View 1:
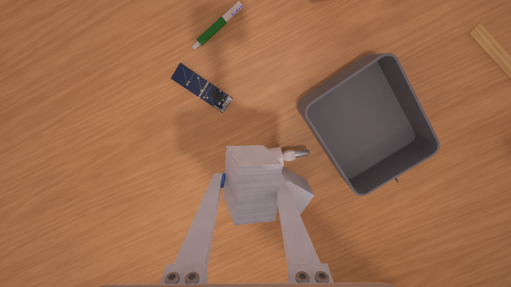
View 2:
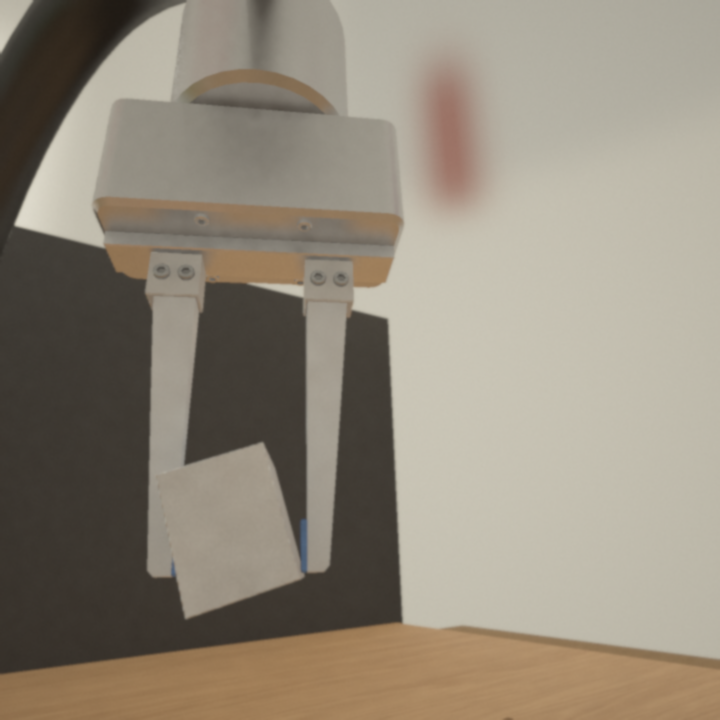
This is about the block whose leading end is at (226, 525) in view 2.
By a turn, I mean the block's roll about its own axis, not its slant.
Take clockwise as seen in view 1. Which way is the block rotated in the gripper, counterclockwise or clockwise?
counterclockwise
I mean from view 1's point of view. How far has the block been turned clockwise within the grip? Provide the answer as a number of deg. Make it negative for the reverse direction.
-16.5
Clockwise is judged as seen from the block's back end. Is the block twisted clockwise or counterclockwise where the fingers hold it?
clockwise
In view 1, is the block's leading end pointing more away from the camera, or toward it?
toward
